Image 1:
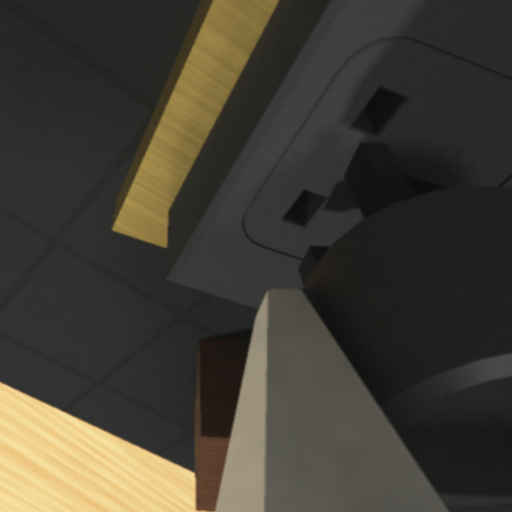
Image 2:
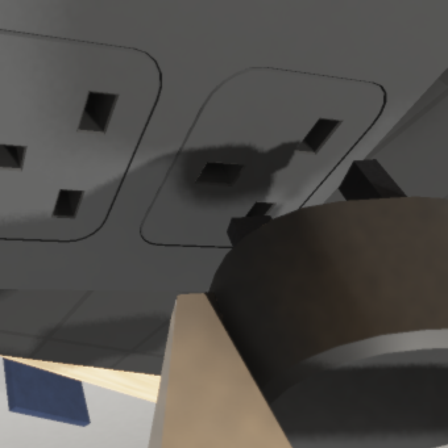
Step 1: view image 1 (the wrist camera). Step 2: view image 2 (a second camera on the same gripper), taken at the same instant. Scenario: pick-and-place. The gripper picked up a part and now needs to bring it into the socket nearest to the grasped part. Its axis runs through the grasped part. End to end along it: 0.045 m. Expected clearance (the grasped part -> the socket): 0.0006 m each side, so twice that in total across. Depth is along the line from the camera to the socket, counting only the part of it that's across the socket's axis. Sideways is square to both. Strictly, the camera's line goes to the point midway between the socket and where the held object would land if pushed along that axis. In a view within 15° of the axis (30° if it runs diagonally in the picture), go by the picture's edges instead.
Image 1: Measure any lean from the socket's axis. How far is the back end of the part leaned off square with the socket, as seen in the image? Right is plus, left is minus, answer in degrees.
3.3°
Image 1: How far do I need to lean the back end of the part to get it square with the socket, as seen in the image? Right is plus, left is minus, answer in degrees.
-3.3°
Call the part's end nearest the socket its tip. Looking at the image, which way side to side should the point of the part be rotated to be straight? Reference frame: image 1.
Right
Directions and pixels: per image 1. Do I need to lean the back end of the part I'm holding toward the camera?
Yes.
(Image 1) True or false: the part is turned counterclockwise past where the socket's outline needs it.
True
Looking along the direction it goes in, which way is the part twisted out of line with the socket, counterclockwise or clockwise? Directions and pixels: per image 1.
It's twisted 15.1° counterclockwise out of line.
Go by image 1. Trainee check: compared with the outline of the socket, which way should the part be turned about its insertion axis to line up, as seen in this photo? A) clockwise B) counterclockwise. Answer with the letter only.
A
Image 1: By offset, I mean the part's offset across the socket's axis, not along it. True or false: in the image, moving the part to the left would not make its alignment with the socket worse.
False
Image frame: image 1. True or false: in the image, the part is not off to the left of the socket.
False
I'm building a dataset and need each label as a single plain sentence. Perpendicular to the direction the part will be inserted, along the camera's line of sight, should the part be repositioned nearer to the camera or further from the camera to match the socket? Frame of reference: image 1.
It should be repositioned further from the camera.
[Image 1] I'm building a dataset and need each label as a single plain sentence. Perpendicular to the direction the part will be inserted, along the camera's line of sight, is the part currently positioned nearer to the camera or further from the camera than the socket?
It is positioned nearer to the camera.
